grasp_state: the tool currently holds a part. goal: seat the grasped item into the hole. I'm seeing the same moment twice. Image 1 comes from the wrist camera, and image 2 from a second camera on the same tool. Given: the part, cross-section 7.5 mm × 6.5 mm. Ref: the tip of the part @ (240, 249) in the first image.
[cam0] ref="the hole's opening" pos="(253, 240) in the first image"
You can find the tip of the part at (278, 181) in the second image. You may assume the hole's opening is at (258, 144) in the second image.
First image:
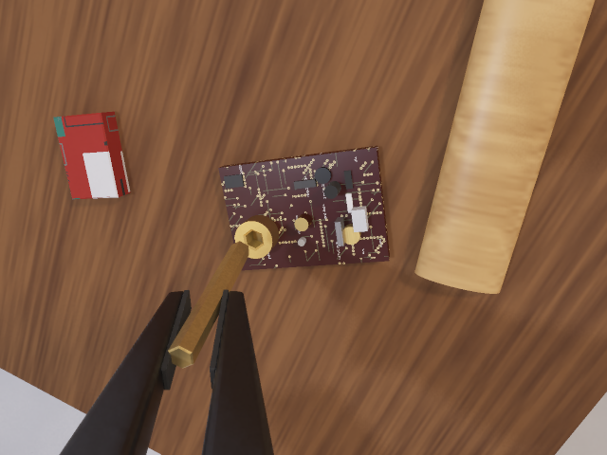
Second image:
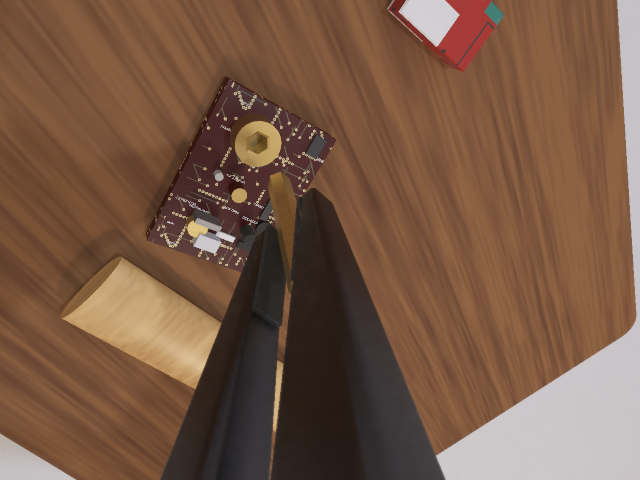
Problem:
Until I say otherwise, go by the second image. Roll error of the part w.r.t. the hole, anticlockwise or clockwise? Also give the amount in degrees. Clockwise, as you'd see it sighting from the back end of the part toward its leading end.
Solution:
Clockwise, 10°

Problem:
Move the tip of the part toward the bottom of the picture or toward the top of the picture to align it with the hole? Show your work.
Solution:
Leading end at (278, 181), hole at (258, 144)
Gap along the axis ≈ 23.1 mm
Pushed straight in, it lands at (262, 157)
Its miss has a component of 13.6 px toward the bottom of the picture
Scale that way ≈ 2.66 px/mm
Offset = 13.6 / 2.66 = 5.1 mm
Answer: Up

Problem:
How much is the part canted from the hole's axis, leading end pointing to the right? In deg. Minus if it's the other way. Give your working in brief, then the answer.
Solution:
Leading end at (278, 181)
30 mm back along its center line: (289, 224)
If it were straight, that would be at (306, 223)
The difference has a component of 17.5 px to the left
At about 3.56 px/mm, that's 17.5 / 3.56 = 4.9 mm
Its back end leans asin(4.9 / 30) = 9° that way, so its leading end points to the right
Answer: +9
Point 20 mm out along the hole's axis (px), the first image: (236, 256)
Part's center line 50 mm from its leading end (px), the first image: (195, 331)
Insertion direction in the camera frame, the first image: [0.23, -0.29, 0.93]
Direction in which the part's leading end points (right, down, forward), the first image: [0.13, -0.42, 0.90]
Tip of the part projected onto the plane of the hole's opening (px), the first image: (260, 231)
